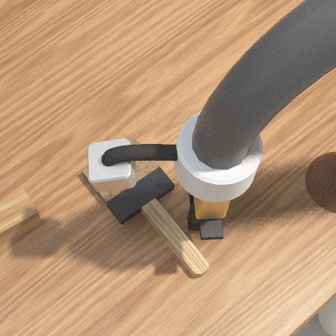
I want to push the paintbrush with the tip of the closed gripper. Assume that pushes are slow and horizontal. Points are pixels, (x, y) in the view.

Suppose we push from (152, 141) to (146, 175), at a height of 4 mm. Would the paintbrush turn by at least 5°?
Yes.
